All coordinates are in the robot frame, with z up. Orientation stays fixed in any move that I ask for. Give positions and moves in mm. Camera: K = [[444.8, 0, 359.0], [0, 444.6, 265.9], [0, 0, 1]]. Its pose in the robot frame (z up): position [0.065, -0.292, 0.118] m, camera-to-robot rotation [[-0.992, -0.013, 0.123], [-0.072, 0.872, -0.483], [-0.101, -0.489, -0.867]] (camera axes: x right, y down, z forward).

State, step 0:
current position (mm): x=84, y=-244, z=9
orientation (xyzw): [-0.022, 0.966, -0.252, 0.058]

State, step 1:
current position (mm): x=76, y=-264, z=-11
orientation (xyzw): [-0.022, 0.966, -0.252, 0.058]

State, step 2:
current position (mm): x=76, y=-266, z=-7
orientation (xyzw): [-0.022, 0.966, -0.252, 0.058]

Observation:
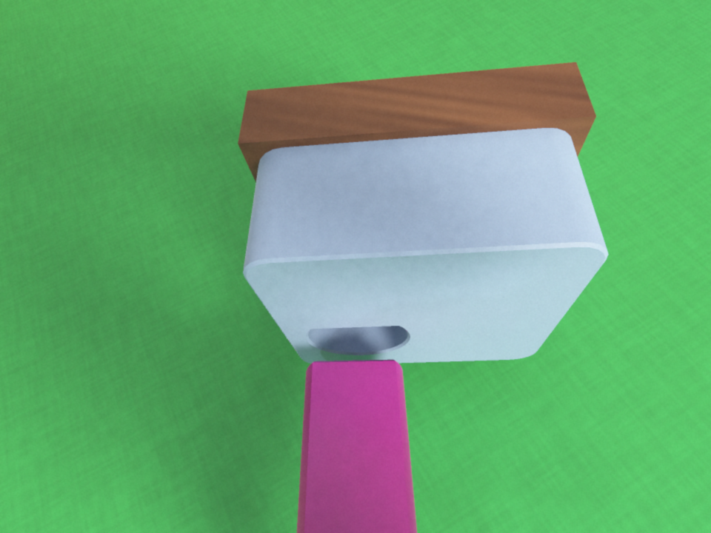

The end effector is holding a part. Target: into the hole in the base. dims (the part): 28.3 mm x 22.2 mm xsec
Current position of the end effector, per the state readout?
x=76, y=-266, z=-7
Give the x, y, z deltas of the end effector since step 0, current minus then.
x=-8, y=-22, z=-16
